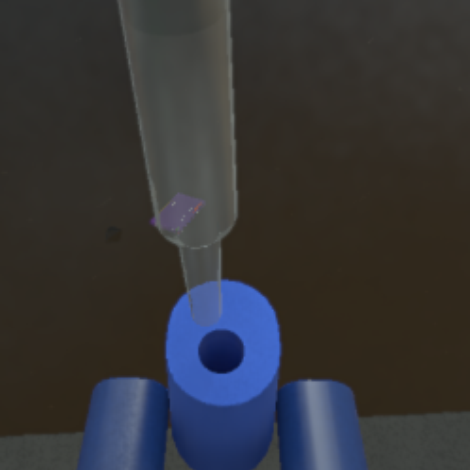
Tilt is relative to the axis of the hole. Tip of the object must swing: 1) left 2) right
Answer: 1
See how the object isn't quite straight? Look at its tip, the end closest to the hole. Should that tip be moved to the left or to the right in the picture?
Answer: Left
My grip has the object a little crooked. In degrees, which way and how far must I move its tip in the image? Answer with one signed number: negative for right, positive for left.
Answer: 3°
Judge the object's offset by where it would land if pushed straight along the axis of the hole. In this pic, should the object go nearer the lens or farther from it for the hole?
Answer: Farther
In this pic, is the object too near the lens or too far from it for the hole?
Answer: Too near
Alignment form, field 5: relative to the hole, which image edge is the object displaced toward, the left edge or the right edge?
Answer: Left edge
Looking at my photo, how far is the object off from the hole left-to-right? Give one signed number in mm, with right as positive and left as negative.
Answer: -2.0 mm
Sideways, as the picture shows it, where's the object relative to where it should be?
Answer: Too far left
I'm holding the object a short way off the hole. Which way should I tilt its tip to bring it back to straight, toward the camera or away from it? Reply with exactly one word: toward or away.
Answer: toward
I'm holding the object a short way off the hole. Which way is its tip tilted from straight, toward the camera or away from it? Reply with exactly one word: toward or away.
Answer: away
